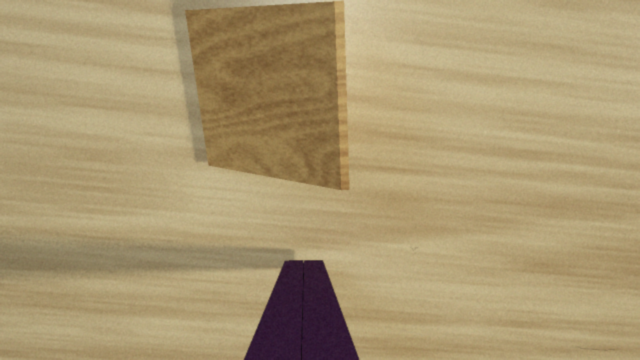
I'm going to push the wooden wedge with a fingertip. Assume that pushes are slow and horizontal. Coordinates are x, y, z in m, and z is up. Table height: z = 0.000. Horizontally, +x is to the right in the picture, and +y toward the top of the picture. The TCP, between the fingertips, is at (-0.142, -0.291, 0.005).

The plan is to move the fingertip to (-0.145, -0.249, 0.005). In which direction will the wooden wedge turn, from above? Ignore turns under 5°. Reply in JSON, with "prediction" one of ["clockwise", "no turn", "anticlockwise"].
{"prediction": "no turn"}

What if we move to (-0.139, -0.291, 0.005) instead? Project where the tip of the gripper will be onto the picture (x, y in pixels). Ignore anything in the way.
(313, 267)
